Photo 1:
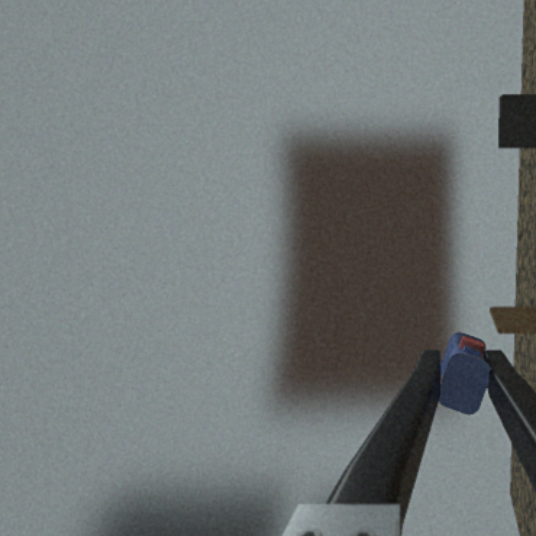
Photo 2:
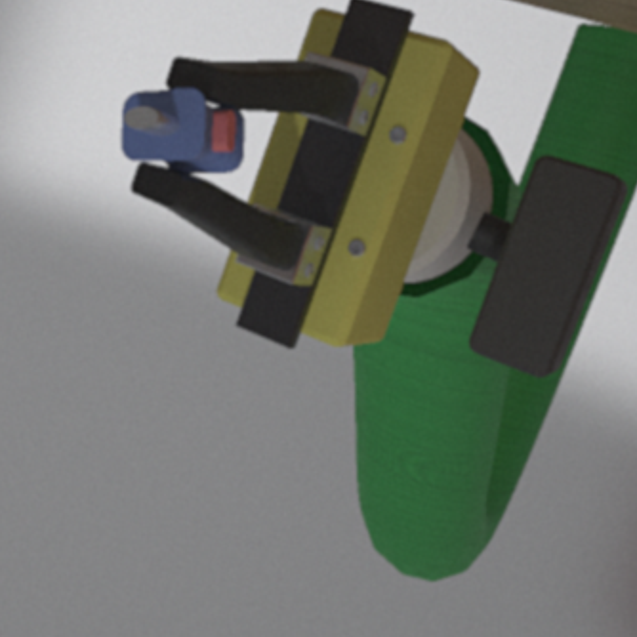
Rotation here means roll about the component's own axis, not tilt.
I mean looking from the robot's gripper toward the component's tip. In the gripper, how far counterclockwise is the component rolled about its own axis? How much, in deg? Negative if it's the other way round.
-19.0

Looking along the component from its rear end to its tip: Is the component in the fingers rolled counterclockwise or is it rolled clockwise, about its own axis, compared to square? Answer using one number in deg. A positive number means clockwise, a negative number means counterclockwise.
19.0

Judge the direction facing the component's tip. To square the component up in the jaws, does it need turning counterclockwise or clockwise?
clockwise
